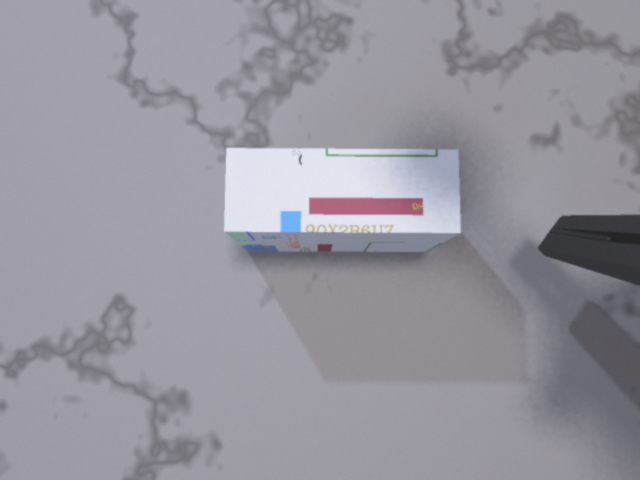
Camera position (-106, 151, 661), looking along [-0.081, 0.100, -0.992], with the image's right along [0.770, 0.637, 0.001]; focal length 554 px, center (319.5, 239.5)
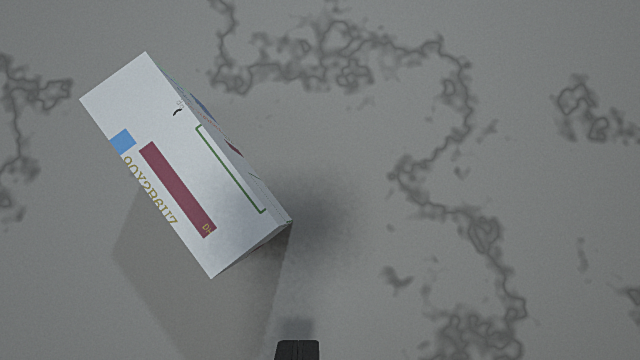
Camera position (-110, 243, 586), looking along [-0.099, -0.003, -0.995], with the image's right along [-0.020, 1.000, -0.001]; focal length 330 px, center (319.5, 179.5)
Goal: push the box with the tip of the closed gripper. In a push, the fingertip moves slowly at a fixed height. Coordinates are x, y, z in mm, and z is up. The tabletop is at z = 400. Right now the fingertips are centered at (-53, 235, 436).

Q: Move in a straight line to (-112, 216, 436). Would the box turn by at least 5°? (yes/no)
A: yes

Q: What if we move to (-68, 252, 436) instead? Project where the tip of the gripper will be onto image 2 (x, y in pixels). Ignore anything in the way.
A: (338, 309)
